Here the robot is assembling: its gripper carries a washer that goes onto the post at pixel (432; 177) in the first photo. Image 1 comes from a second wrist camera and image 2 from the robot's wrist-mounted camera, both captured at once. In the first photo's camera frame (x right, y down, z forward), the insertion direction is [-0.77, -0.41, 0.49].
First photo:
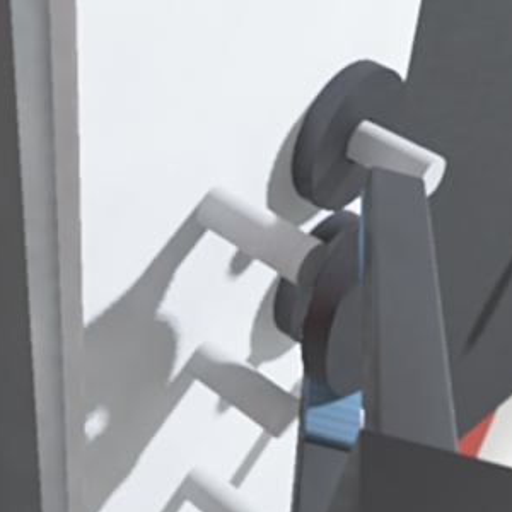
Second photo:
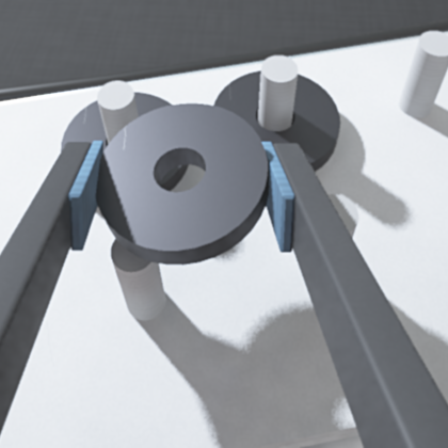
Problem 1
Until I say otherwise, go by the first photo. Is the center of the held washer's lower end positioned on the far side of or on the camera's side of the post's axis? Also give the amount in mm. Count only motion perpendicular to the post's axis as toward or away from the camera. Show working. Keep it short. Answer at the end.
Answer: The first photo: leading end at [351, 298], post at [432, 177]
The second photo: leading end at [184, 186], post at [115, 94]
Let g be the gap along the axis, d the offset away from the first photo's camera, and s the offset downward in the first photo
s ≈ 29.6 mm
In the first photo it looks -3.1 mm out along the axis: 0.93 g + 0.35 d - 0.03 s = -3.1
In the second photo it looks 10.0 mm across the axis (right is positive): 0.7 d + 0.72 s = 10.0
Solving: g = 3.7 mm, d = -16.2 mm
So: camera's side, 16.2 mm

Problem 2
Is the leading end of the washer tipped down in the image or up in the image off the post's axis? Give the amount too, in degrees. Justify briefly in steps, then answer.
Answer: Leading end at [351, 298]
10 mm back along its center line: [395, 318]
If it were straight, that would be at [393, 324]
The difference has a component of 6.2 px up in the image
At about 5.28 px/mm, that's 6.2 / 5.28 = 1.2 mm
Its rear end leans asin(1.2 / 10) = 7° that way, so its leading end points down in the image
So: down, 7°

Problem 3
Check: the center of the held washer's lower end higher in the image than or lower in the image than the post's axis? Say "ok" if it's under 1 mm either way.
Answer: lower

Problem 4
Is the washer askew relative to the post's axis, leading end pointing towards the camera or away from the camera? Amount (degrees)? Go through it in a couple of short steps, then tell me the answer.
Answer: Leading end at [351, 298]
10 mm back along its center line: [395, 318]
If it were straight, that would be at [393, 324]
The difference has a component of 0.7 px towards the camera
At about 1.75 px/mm, that's 0.7 / 1.75 = 0.4 mm
Its rear end leans asin(0.4 / 10) = 2° that way, so its leading end points away from the camera
So: away, 2°
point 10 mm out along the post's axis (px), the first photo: [472, 198]
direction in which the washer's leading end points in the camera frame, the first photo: [-0.80, -0.30, 0.51]
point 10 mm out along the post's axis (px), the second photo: [109, 66]
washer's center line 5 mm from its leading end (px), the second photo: [180, 172]
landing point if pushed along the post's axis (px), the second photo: [185, 195]
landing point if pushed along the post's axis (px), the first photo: [336, 289]

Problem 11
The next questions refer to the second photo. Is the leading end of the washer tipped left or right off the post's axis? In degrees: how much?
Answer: right, 7°

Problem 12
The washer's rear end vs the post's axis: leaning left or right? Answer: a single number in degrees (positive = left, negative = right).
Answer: 7
